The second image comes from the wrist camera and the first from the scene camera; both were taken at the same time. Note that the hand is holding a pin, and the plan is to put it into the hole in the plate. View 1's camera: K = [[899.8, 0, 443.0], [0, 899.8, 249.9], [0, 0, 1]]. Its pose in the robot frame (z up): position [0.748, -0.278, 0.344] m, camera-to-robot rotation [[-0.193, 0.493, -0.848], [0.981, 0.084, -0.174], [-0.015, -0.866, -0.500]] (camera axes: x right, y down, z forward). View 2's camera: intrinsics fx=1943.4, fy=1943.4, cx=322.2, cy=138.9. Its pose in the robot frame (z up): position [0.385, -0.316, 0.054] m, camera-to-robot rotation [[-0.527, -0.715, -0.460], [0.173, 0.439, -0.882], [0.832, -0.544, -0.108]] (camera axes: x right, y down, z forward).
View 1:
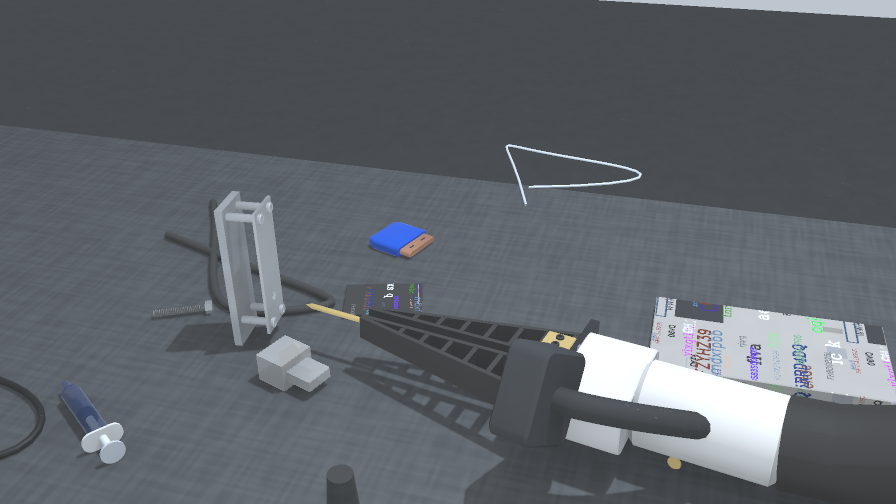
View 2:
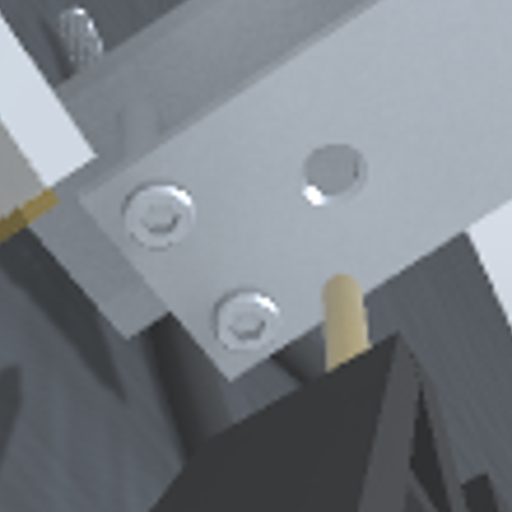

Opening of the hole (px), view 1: (273, 295)
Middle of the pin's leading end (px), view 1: (306, 304)
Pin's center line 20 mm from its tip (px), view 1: (332, 312)
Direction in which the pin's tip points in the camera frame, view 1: [-0.89, -0.22, 0.39]
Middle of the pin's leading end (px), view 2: (340, 275)
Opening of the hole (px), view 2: (333, 175)
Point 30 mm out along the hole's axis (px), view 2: (397, 337)
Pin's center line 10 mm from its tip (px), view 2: (343, 312)
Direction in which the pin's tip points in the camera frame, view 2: [-0.02, -0.23, 0.97]
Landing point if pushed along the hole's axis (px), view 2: (297, 157)
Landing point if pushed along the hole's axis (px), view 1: (272, 300)
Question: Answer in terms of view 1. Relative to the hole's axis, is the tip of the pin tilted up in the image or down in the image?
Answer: Up
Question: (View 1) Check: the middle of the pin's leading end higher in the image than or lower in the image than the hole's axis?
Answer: Lower
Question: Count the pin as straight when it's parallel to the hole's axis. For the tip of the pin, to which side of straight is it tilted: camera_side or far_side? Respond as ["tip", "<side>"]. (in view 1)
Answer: ["tip", "far_side"]
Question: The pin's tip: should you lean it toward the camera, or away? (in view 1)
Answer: toward
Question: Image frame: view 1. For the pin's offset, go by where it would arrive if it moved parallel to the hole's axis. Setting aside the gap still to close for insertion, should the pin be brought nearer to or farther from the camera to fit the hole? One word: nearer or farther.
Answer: farther
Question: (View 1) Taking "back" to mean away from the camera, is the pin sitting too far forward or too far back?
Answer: too far forward
